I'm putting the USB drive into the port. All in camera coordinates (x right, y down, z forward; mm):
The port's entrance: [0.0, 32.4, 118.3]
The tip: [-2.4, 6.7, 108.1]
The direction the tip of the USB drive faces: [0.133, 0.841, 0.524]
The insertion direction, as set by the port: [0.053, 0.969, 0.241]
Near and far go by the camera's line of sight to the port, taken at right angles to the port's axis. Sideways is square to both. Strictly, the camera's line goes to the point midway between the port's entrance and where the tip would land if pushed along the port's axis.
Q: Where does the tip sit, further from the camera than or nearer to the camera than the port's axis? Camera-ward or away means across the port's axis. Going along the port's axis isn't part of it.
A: nearer
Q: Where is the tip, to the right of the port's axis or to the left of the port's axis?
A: left
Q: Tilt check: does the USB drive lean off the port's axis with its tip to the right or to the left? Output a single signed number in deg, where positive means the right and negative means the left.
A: 5
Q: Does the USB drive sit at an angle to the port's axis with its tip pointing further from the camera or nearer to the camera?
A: further
